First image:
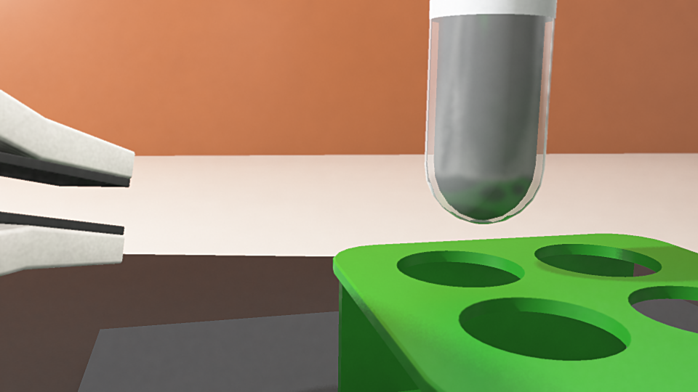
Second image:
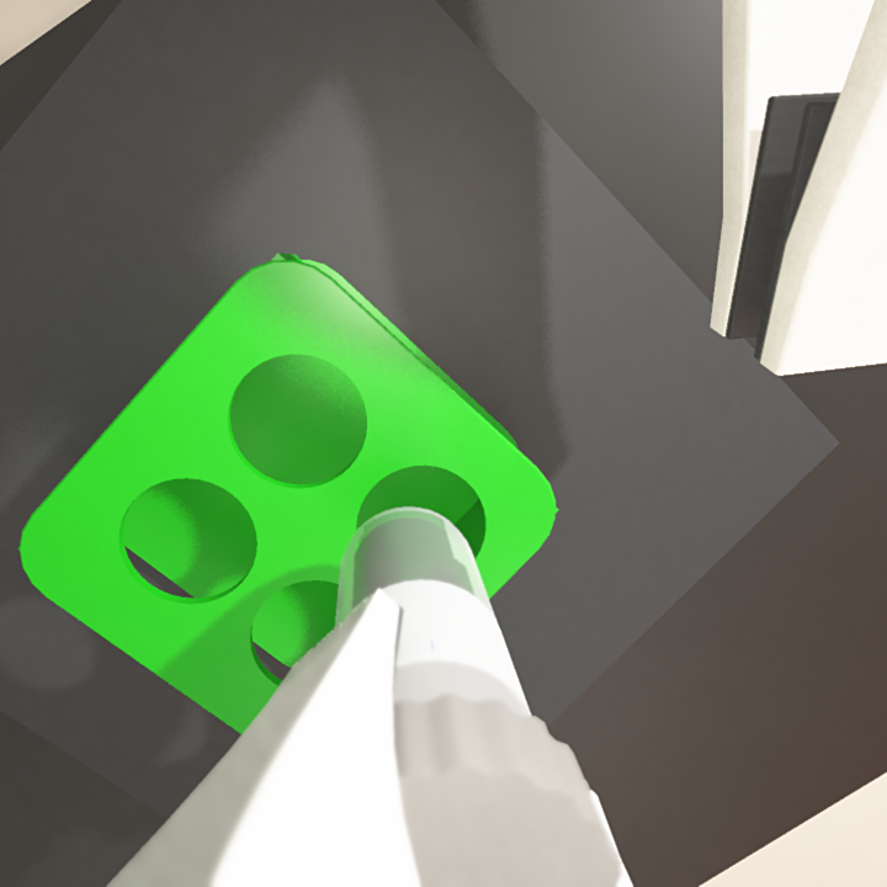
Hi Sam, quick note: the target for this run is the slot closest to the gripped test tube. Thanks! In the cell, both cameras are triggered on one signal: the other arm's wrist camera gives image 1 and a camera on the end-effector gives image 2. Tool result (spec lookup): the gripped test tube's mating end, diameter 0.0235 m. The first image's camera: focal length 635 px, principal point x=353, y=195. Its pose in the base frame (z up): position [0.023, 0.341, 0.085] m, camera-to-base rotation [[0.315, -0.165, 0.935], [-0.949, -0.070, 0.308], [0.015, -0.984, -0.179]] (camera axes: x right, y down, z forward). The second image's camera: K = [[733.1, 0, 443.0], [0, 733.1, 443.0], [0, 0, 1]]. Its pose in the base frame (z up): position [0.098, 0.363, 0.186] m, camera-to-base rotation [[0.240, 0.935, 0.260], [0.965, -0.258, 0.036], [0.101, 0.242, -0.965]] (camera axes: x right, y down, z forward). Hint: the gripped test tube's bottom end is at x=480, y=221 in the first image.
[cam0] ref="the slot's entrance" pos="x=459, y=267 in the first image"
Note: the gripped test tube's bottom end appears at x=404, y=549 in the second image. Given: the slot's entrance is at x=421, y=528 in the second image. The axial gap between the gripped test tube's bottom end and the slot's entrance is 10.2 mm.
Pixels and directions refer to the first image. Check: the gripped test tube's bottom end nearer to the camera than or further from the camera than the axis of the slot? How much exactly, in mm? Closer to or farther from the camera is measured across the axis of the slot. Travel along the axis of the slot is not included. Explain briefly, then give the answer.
The first image: tip at x=480, y=221, slot at x=459, y=267
The second image: tip at x=404, y=549, slot at x=421, y=528
Let g be the gap along the axis, d the offset away from the first image's camera, and s the offset to the right in the first image
s ≈ 3.8 mm
In the first image it looks 9.4 mm out along the axis: 0.96 g + 0.28 d = 9.4
In the second image it looks 3.2 mm out along the axis: 0.36 g + 0.92 d + 0.18 s = 3.2
Solving: g = 10.2 mm, d = -1.2 mm
Final answer: 1.2 mm nearer
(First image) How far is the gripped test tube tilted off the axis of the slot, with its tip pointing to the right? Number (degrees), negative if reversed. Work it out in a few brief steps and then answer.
Tip at x=480, y=221
30 mm back along its center line: x=488, y=71
If it were straight, that would be at x=488, y=71
The difference has a component of 0.0 px to the left
At about 5.24 px/mm, that's 0.0 / 5.24 = 0.0 mm
Its tail end leans asin(0.0 / 30) = 0° that way
Final answer: 0
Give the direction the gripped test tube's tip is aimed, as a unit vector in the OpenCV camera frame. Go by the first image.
[-0.02, 0.98, 0.18]
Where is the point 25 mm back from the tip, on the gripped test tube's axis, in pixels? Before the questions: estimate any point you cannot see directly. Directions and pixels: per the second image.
x=412, y=610
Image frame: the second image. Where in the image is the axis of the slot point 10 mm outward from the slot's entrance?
x=425, y=546
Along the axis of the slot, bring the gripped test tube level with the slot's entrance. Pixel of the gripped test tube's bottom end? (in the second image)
x=402, y=529
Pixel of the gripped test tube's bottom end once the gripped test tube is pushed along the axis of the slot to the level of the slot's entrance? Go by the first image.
x=478, y=270
